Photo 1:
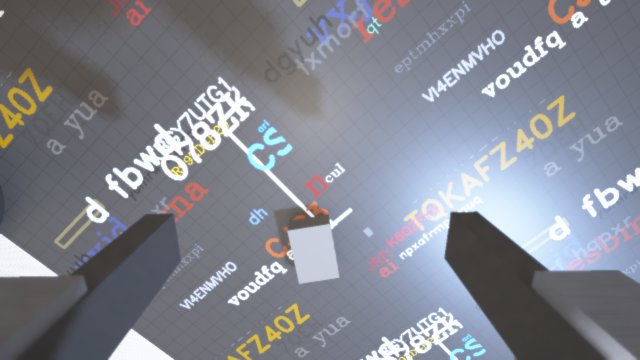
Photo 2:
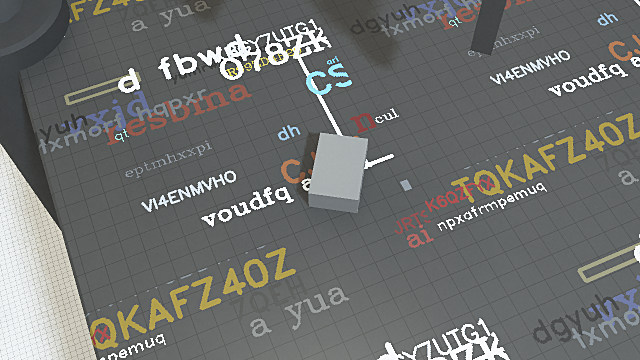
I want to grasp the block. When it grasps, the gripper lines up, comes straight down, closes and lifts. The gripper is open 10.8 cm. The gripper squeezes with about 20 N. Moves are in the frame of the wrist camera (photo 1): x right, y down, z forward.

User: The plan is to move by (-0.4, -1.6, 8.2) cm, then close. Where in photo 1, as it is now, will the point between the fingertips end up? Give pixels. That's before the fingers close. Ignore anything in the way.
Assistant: (310, 189)

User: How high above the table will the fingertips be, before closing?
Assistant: 0.5 cm

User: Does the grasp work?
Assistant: No.

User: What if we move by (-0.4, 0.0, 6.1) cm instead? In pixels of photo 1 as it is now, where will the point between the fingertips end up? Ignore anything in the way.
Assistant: (309, 217)

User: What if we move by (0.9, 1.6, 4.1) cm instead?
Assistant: (331, 251)
